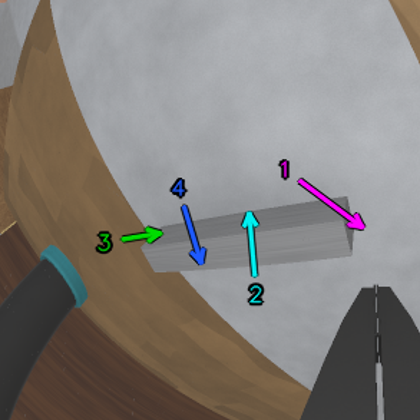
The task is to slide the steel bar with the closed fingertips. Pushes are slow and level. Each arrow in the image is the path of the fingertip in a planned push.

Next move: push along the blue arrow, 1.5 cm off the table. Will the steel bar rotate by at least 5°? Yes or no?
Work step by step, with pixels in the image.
The push goes from (184, 207) to (200, 262).
In the image, it goes mostly down.
The center of mass is at (233, 239).
The push's line passes left of the center of mass.
Pushing down, left of the center of mass, turns it counterclockwise.
Answer: Yes
